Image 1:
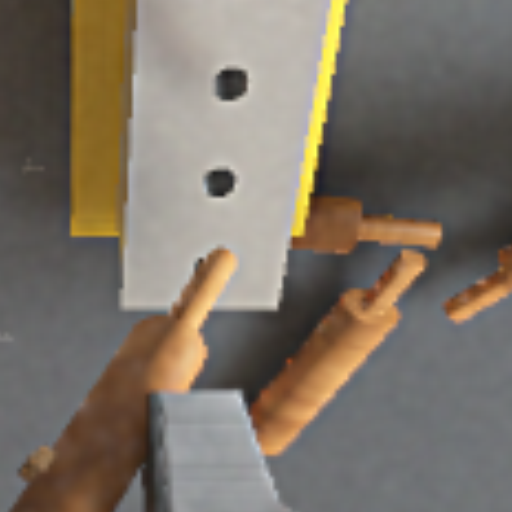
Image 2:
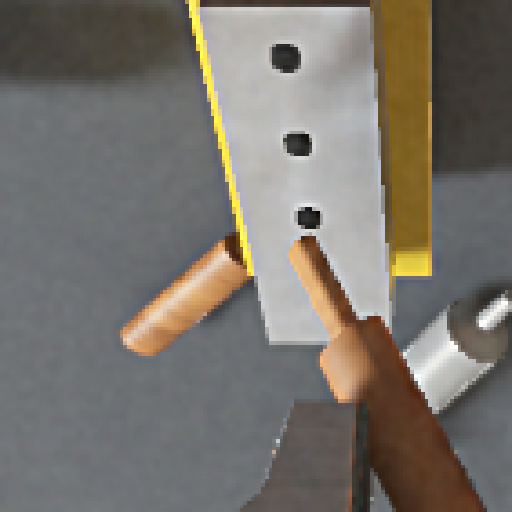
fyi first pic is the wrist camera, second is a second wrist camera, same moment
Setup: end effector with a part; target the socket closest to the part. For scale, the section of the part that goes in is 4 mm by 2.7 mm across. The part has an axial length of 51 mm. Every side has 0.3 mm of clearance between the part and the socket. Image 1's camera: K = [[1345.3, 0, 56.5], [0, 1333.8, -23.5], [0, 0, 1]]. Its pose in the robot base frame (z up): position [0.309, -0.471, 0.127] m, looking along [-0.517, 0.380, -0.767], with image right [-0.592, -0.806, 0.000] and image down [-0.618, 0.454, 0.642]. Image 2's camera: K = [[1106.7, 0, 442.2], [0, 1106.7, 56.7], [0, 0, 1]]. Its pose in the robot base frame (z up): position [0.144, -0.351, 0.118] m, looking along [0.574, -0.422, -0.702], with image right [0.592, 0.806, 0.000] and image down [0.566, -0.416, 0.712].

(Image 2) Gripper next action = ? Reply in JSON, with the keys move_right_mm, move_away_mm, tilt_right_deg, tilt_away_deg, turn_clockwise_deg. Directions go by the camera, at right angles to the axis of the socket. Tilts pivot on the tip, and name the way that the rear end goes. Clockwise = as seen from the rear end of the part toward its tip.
{"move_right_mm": -1.6, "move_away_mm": -2.4, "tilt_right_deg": -30, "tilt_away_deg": -3, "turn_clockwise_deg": -31}
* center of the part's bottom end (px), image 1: (220, 261)
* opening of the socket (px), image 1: (219, 182)
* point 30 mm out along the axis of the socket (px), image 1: (251, 445)
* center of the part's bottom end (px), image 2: (301, 245)
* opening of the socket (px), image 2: (298, 144)
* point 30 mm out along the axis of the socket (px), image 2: (269, 381)
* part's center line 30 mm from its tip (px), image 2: (430, 494)
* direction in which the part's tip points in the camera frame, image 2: [-0.48, -0.71, 0.52]
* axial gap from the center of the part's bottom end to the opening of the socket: 12.2 mm
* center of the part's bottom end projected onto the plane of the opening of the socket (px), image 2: (310, 159)
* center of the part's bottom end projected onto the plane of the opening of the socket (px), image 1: (209, 165)
